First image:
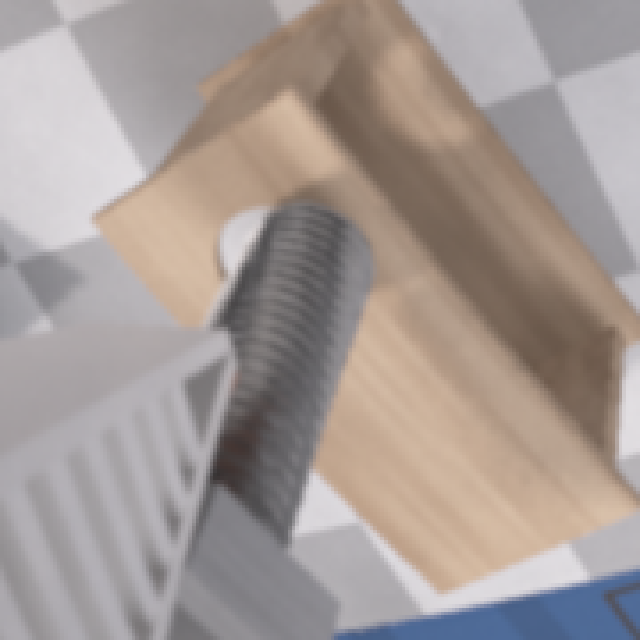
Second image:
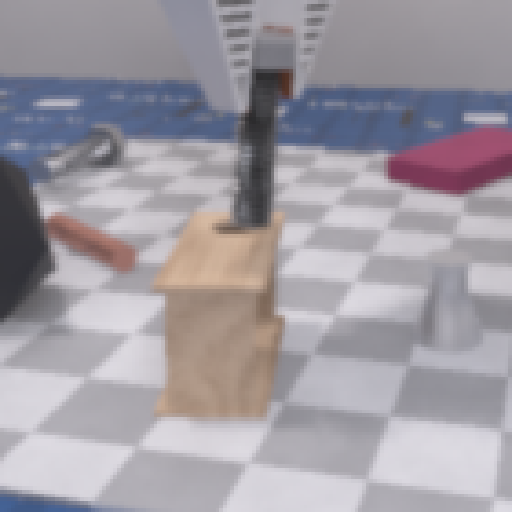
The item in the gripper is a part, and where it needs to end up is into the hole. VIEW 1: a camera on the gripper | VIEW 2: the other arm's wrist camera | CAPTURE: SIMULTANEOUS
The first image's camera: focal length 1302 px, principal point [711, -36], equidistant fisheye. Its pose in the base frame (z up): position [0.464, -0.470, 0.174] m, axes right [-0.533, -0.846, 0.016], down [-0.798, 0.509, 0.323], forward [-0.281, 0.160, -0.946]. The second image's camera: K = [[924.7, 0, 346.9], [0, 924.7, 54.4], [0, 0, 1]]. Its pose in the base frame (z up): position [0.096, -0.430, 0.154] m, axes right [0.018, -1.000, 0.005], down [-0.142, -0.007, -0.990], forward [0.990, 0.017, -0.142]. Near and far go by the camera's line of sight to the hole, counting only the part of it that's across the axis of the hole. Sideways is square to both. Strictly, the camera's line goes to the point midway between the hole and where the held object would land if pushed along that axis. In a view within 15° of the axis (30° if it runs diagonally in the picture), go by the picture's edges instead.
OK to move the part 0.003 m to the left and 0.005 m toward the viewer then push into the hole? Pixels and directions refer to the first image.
Not yet. That move goes the wrong way. Swing the part's back end 4° away from the viewer, pivoting on its tip. Shift the part 0.003 m to the left and 0.005 m away from the viewer. Then guide it straight in.
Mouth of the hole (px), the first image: [279, 268]
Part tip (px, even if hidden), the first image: [312, 256]
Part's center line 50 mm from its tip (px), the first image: [200, 529]
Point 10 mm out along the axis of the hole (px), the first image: [256, 313]
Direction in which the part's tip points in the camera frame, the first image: [-0.06, -0.28, 0.96]
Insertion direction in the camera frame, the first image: [-0.02, -0.32, 0.95]
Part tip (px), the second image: [251, 223]
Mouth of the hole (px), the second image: [235, 226]
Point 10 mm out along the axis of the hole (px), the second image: [235, 200]
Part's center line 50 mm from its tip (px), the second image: [258, 88]
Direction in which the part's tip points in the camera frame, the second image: [-0.07, 0.99, 0.13]
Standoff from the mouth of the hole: 0.002 m
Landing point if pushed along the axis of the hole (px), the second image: [251, 227]
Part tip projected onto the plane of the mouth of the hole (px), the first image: [315, 250]
